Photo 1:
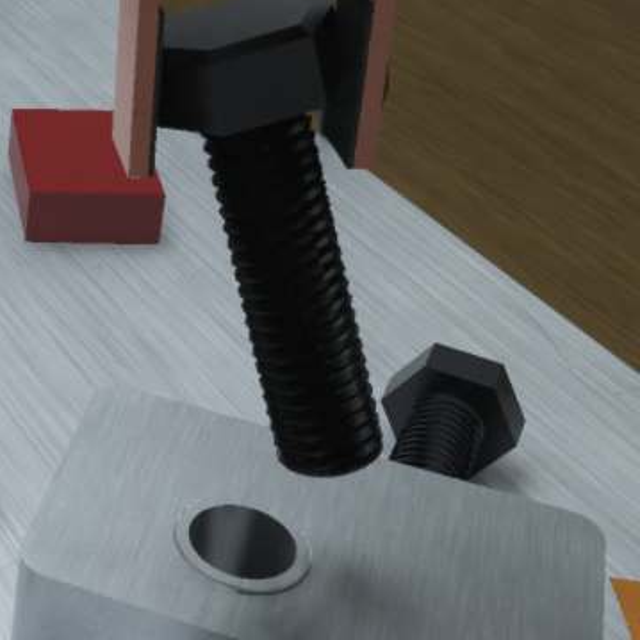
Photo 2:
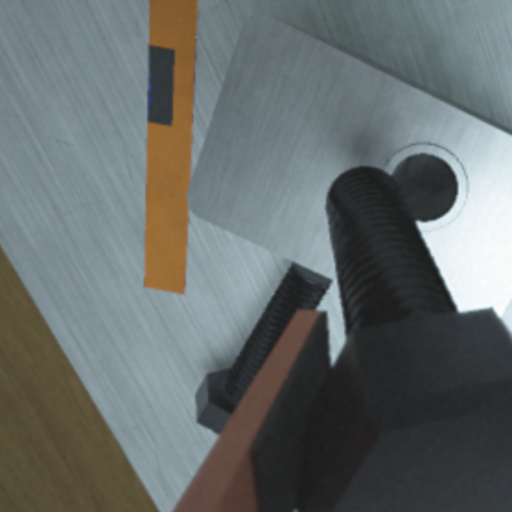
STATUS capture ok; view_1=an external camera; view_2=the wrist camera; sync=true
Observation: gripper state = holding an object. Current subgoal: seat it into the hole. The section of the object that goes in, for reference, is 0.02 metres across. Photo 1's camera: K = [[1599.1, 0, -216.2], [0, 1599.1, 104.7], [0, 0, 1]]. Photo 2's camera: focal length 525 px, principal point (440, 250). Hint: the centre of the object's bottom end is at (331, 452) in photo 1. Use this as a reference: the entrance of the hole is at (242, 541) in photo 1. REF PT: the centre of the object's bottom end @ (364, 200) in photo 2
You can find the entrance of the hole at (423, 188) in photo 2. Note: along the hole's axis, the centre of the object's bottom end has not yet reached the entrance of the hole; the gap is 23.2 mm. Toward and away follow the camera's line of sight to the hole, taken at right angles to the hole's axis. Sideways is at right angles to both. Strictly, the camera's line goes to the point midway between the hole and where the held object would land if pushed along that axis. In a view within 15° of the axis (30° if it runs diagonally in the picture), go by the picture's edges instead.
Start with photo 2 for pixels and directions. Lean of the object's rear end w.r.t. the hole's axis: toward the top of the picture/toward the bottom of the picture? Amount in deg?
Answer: down, 12 degrees
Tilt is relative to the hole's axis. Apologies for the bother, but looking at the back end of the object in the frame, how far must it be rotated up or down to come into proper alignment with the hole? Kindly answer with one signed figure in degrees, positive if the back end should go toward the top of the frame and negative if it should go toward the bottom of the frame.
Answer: +12°
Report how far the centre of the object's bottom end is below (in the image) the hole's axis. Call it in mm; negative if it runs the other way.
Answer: -0.7
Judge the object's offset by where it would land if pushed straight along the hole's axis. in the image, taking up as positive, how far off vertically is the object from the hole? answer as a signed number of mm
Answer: +0.7 mm
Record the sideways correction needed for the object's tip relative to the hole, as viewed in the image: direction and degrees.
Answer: Right, 17°
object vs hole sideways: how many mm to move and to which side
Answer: 13.4 mm, right
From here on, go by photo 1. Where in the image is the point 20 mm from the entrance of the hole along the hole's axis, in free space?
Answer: (257, 462)
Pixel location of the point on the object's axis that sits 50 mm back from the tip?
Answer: (275, 213)
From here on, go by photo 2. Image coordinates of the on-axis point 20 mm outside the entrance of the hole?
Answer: (417, 201)
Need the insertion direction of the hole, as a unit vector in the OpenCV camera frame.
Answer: [0.05, -0.29, 0.96]
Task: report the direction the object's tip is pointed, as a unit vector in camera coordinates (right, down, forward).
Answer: [-0.24, -0.48, 0.84]
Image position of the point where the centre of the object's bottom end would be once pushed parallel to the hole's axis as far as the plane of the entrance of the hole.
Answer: (379, 185)
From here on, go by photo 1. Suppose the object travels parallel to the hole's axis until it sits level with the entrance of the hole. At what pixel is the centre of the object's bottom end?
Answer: (311, 544)
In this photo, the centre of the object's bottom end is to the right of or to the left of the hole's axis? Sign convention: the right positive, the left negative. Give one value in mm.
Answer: 12.6
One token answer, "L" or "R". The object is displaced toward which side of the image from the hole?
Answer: R
